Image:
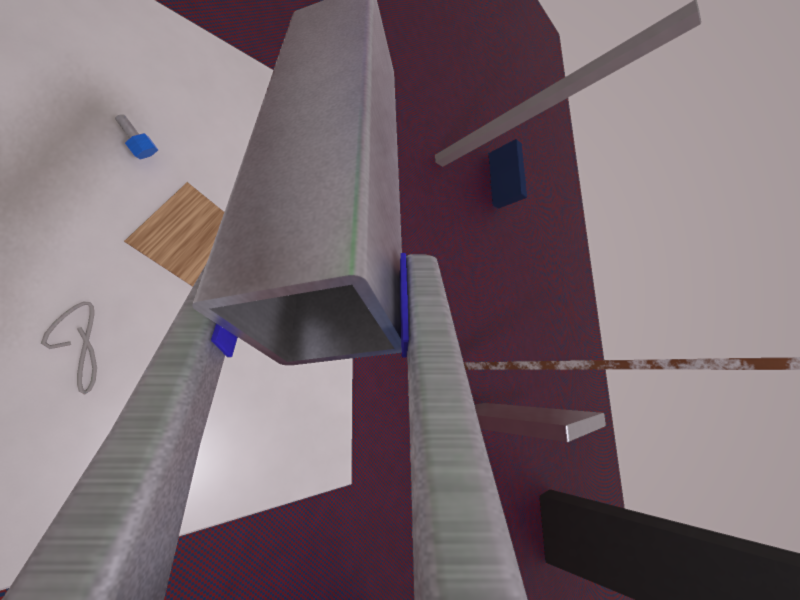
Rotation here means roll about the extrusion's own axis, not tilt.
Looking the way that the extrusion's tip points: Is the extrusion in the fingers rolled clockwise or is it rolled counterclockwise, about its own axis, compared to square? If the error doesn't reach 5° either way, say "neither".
counterclockwise
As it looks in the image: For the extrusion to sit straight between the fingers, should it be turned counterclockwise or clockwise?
clockwise
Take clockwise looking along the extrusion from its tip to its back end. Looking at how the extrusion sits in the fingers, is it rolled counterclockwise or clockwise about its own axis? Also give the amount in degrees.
15° clockwise
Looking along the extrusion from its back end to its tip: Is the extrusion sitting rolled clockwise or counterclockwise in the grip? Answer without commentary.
counterclockwise
